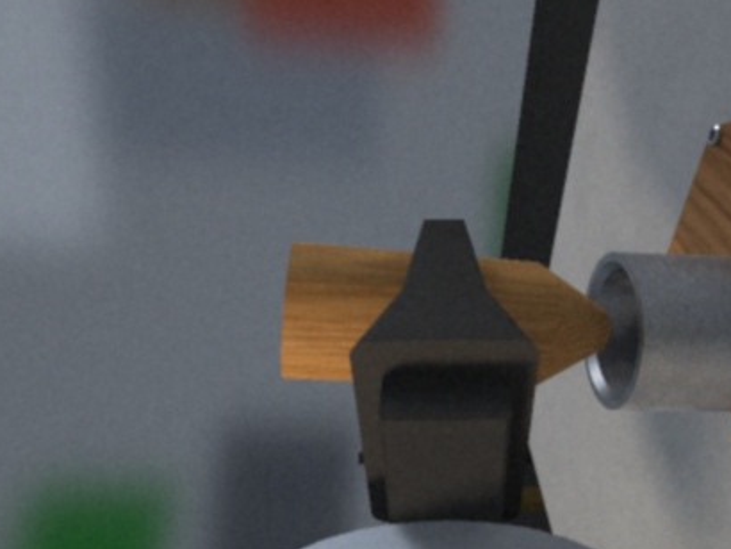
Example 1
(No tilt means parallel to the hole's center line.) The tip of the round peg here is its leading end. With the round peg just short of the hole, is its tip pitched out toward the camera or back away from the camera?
Back away from the camera
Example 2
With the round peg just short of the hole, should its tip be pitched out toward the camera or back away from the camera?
Out toward the camera
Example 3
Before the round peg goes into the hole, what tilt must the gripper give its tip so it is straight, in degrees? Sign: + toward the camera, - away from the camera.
+6°
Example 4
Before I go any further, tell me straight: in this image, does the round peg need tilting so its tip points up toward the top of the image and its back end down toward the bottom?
Yes
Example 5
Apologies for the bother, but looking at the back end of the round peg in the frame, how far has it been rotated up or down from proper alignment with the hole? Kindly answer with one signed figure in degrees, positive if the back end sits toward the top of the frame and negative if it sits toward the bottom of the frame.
+2°
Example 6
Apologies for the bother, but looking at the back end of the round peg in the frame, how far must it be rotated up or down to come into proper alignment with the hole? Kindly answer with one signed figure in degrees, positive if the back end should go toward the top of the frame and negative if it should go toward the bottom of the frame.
-2°
